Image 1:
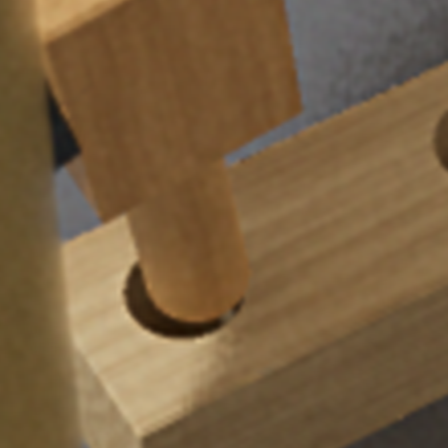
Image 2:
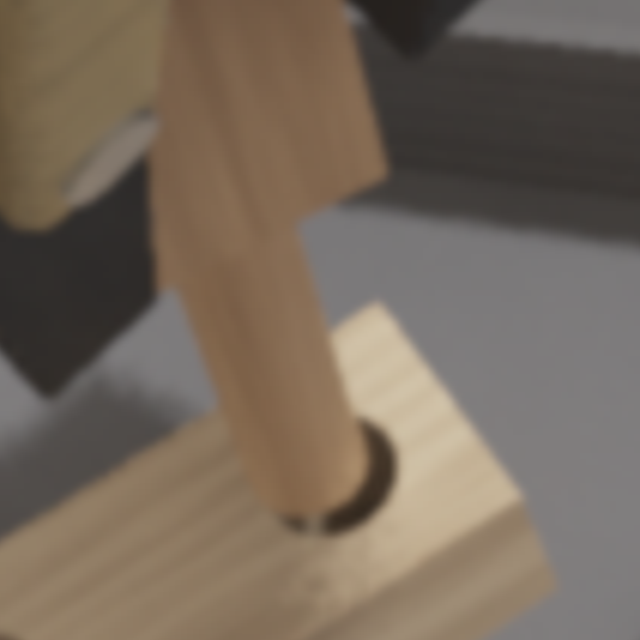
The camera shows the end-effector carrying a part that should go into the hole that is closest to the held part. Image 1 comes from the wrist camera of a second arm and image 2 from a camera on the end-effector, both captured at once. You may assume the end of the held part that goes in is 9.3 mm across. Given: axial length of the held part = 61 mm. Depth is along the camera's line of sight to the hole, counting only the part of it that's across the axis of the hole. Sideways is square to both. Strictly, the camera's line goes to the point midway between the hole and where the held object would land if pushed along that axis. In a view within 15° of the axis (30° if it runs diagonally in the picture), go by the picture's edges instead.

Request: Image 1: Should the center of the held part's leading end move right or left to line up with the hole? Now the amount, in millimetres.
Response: 1.4 mm left
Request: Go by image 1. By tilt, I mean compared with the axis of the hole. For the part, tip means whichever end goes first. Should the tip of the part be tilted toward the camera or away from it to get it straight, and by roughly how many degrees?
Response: Toward the camera, 9°
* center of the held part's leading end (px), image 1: (197, 274)
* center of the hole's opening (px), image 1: (184, 290)
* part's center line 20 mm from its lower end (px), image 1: (169, 167)
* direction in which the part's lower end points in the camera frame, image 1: [0.05, 0.41, 0.91]
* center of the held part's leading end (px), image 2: (307, 466)
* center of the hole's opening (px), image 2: (331, 474)
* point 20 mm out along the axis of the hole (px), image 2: (258, 349)
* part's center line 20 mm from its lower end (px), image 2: (250, 298)
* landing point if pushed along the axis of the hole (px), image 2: (314, 478)
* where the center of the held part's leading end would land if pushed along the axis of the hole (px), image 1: (199, 287)
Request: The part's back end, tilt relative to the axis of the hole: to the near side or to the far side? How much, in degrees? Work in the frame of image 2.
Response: 7° to the far side
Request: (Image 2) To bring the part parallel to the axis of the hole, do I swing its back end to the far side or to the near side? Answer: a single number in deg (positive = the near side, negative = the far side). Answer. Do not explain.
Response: +7
